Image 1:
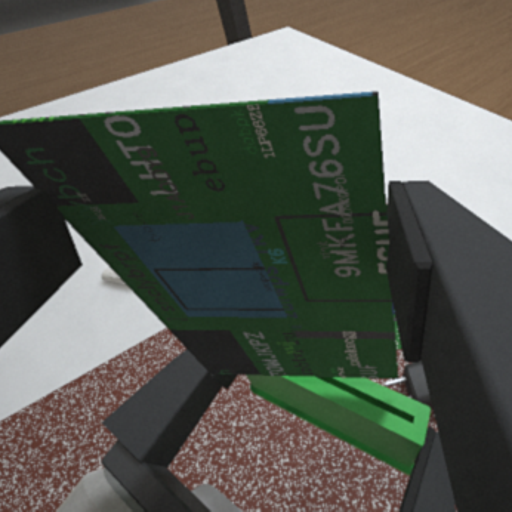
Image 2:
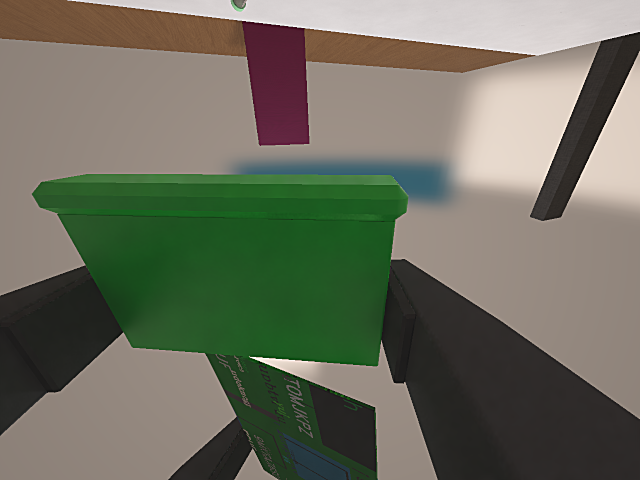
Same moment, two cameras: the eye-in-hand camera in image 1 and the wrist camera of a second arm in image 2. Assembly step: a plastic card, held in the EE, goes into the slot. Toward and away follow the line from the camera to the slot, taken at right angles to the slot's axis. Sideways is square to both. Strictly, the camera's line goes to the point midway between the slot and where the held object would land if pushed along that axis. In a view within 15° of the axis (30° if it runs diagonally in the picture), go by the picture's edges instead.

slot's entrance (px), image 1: (321, 376)
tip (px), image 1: (301, 375)
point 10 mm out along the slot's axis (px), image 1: (318, 364)
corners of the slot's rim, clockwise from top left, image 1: (247, 337), (412, 415), (411, 422), (244, 343)
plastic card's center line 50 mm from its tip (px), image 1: (248, 273)
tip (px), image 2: (270, 366)
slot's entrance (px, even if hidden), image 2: (255, 341)
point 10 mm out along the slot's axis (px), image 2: (260, 367)
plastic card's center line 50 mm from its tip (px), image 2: (301, 460)
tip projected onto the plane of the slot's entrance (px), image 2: (267, 353)
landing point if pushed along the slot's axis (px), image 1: (303, 381)
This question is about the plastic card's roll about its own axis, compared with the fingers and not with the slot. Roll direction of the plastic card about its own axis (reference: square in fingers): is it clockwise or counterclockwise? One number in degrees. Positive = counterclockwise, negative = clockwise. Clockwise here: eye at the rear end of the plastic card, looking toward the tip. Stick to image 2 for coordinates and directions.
-5.5
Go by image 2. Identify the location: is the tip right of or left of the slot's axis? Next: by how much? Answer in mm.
right, 2 mm
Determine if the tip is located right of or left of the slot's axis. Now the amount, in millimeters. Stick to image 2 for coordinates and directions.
right, 2 mm
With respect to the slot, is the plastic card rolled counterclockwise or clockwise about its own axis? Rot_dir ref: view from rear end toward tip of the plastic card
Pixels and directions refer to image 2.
counterclockwise
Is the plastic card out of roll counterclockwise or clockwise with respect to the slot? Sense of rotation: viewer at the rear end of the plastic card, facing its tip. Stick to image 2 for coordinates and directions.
counterclockwise
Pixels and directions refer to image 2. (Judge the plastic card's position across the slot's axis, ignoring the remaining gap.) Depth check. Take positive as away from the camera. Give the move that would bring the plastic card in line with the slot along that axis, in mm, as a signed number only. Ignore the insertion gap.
+5
